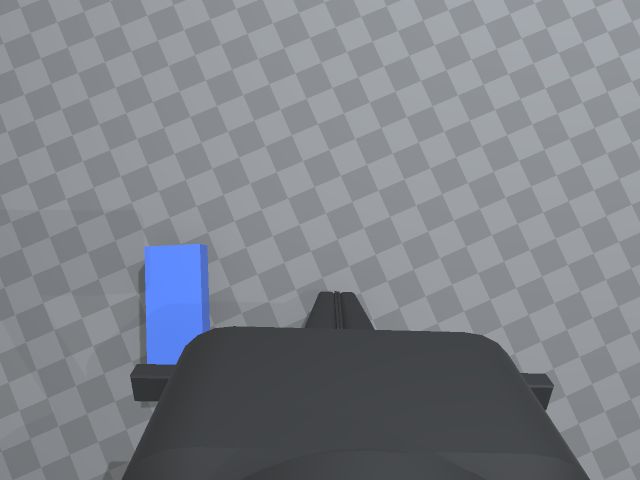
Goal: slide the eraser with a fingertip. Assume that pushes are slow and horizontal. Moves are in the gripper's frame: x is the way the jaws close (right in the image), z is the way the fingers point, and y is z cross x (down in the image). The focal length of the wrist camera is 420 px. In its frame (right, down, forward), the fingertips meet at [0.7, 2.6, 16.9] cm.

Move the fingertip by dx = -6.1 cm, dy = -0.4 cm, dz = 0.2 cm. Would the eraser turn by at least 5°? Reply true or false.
true

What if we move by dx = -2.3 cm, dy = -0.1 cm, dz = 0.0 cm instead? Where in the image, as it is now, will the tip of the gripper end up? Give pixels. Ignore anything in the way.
[278, 301]

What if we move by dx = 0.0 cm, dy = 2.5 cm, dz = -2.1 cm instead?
[335, 390]

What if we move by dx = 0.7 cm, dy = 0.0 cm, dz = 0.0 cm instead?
[352, 304]

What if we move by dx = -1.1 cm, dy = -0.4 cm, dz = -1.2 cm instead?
[309, 312]
